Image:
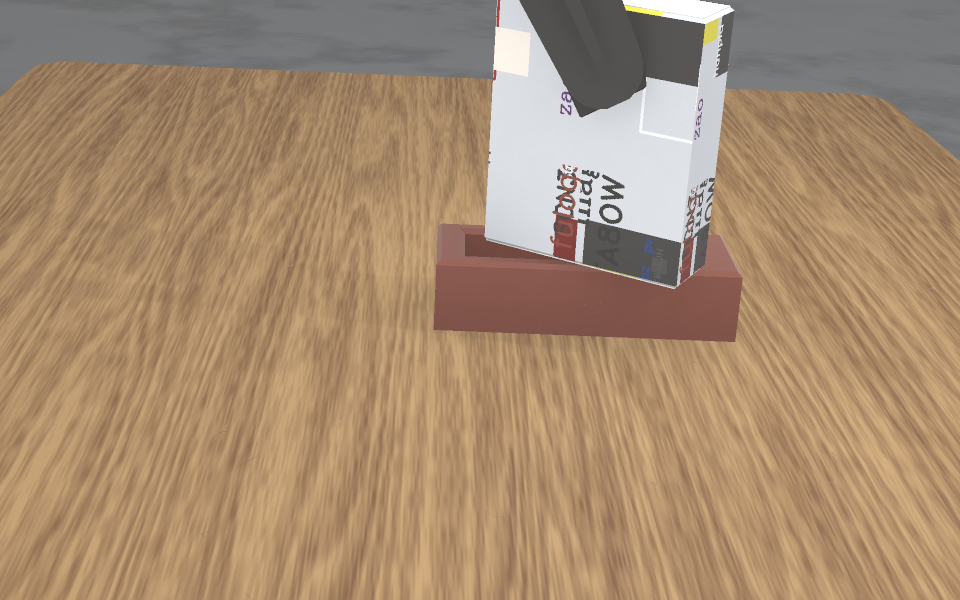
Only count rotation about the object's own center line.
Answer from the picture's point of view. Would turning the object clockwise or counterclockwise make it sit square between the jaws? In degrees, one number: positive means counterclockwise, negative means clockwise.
31

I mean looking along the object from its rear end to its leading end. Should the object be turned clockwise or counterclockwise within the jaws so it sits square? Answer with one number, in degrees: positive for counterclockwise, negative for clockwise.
31

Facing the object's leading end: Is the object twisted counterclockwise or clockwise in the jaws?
Counterclockwise
